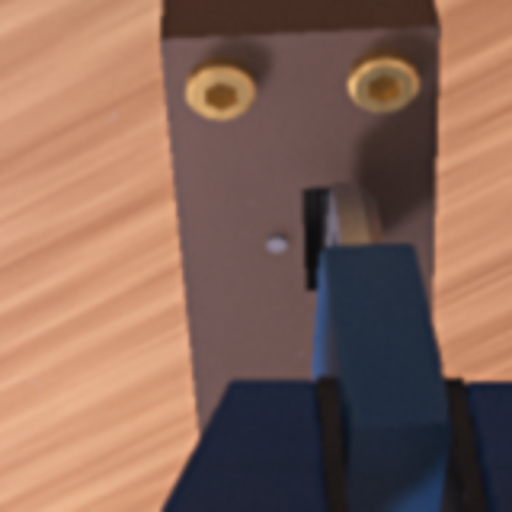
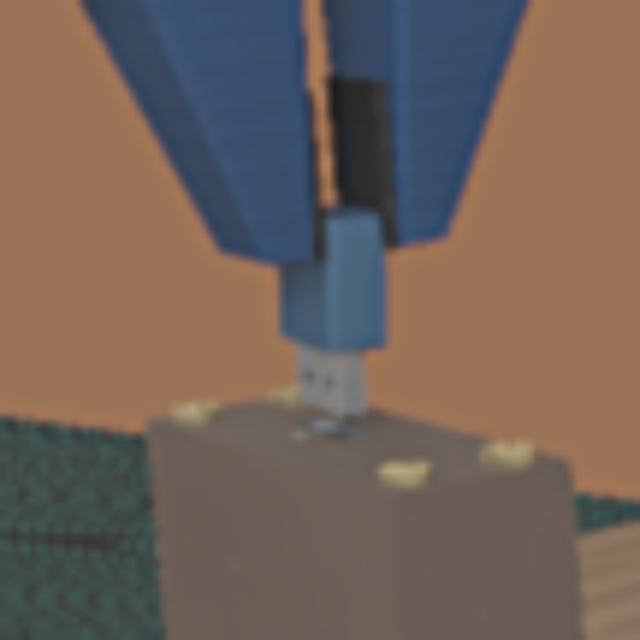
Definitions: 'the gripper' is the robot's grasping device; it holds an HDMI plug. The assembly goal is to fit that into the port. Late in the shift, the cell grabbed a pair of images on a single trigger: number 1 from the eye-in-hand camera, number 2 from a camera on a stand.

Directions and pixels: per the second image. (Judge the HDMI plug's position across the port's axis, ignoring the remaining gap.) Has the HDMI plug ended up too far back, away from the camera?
Yes
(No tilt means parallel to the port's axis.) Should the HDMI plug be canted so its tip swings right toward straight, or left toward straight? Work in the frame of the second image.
Right
